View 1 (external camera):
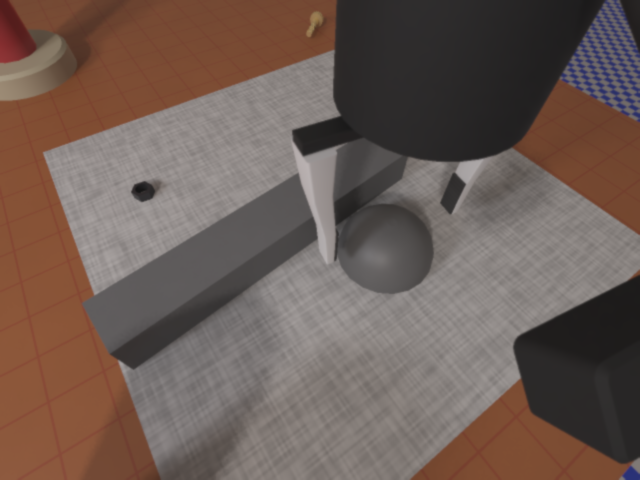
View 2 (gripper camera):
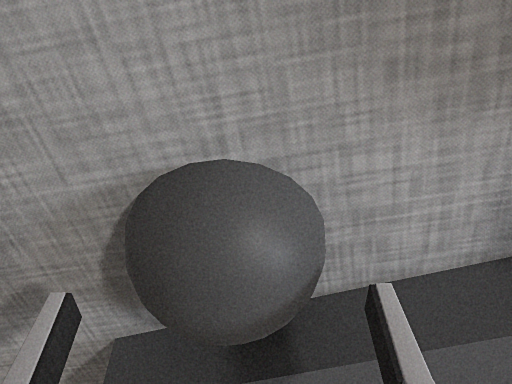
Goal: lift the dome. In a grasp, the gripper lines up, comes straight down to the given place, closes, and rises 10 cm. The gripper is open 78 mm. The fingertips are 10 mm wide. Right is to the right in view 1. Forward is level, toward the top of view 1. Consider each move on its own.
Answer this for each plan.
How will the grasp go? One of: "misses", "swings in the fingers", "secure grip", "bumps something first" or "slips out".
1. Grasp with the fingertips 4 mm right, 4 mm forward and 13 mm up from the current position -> misses
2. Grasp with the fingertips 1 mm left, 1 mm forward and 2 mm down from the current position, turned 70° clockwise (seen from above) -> bumps something first
